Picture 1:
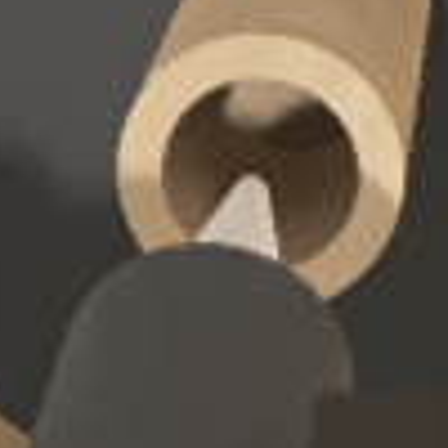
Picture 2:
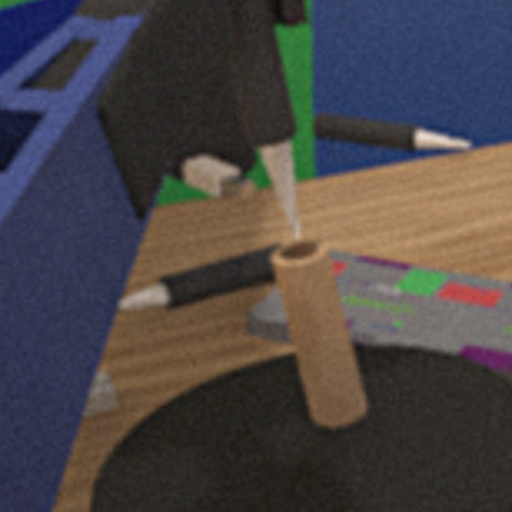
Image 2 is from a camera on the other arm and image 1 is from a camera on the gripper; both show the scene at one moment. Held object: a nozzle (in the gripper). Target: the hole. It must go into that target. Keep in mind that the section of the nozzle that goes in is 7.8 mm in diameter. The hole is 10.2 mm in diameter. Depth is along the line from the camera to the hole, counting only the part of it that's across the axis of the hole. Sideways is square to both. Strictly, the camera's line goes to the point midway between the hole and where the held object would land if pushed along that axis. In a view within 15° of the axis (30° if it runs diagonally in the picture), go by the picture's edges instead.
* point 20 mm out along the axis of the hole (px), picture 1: [228, 283]
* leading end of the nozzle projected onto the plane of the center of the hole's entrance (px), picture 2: [300, 251]
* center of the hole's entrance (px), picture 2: [299, 251]
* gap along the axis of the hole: 0.42 cm
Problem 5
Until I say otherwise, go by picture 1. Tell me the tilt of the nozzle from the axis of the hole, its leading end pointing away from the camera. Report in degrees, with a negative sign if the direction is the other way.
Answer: -3
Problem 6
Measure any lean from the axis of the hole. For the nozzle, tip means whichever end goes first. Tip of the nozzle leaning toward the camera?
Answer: Yes
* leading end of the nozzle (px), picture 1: [251, 191]
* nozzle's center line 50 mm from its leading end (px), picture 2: [251, 41]
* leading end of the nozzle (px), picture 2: [297, 236]
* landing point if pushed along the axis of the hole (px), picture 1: [257, 170]
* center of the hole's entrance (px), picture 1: [260, 174]
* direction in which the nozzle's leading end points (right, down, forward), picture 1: [0.00, -0.39, 0.92]
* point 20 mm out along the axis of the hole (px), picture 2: [283, 177]
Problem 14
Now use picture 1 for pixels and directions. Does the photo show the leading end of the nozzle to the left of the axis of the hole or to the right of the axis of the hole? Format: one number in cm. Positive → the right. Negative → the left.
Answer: -0.02
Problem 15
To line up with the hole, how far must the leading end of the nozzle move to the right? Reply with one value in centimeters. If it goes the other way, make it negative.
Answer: 0.02
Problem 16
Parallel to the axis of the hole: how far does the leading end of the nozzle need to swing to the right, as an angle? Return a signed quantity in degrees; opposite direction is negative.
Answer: 1
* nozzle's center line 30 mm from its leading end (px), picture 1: [200, 411]
